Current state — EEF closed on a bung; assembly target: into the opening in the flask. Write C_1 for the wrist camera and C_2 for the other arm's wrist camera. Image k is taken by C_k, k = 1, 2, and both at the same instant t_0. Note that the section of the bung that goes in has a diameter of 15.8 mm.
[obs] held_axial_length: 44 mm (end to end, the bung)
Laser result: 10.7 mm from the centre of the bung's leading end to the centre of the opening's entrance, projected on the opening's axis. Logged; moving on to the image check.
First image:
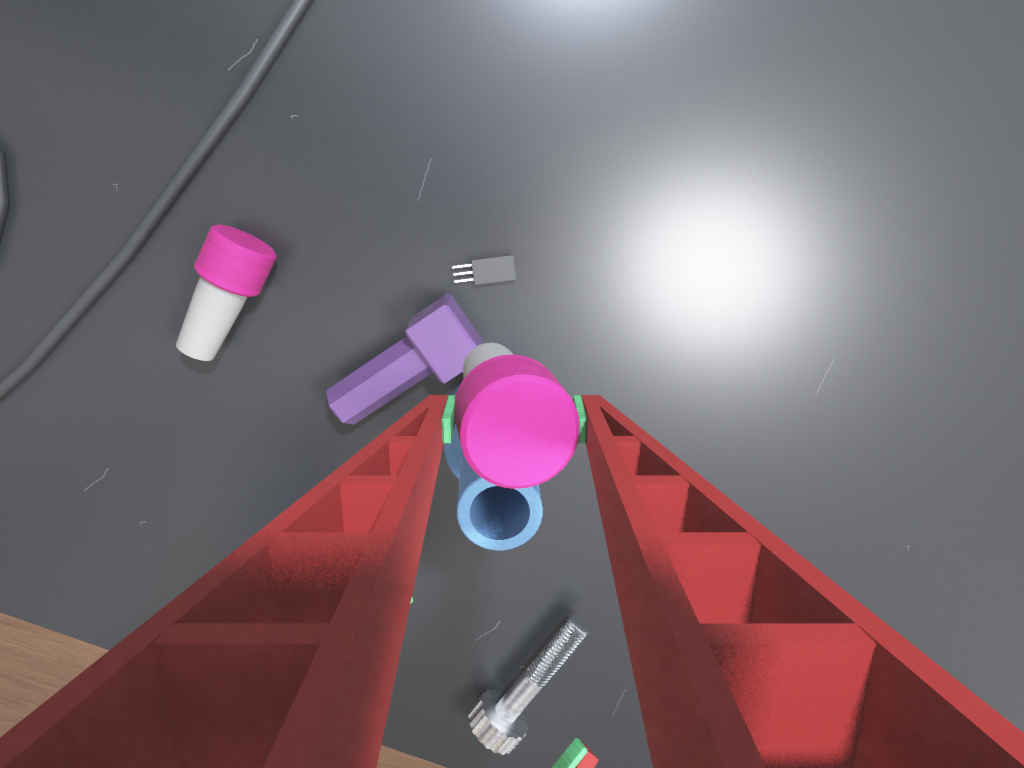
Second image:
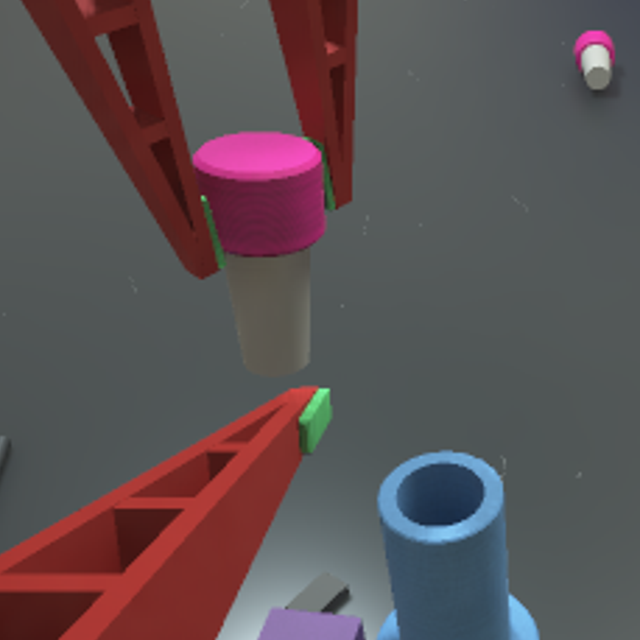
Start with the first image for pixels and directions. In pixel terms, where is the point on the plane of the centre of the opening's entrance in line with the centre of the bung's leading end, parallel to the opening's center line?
[489, 357]

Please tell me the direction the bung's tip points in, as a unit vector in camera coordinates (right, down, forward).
[-0.17, -0.29, 0.94]

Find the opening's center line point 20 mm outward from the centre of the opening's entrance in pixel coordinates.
[501, 552]

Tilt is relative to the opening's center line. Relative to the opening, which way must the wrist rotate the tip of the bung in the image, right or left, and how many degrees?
Right, 7 degrees

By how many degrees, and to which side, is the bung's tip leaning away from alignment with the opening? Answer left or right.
7 degrees, left

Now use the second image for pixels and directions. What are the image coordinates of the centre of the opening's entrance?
[440, 493]

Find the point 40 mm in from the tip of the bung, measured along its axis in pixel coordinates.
[259, 170]

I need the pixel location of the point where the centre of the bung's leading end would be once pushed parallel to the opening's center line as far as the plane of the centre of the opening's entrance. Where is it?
[286, 399]

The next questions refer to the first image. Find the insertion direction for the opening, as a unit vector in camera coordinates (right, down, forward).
[-0.04, -0.30, 0.95]

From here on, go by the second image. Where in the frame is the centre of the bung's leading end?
[276, 359]

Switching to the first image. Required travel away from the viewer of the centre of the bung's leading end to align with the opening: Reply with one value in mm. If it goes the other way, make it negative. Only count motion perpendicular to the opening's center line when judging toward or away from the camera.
44.0

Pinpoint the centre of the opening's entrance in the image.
[499, 513]

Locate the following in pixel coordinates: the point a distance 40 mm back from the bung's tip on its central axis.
[518, 428]

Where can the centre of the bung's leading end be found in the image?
[489, 368]

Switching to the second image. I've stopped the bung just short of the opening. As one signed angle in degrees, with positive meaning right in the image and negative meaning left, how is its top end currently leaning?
6°

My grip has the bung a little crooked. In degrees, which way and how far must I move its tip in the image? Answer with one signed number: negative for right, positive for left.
-6°
